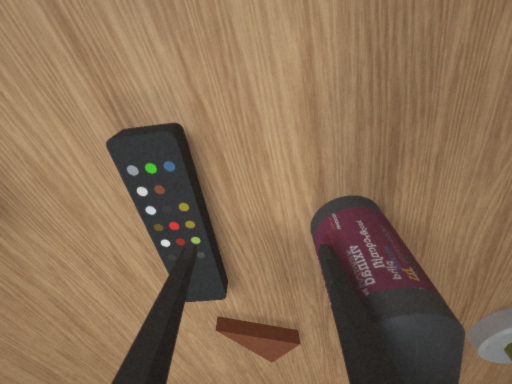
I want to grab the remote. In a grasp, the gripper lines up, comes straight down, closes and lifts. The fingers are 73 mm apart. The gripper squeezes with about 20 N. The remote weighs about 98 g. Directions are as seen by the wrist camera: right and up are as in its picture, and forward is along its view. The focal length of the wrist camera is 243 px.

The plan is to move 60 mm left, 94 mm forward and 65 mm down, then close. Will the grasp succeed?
No

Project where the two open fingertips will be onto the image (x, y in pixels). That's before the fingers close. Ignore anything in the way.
(159, 291) and (233, 291)
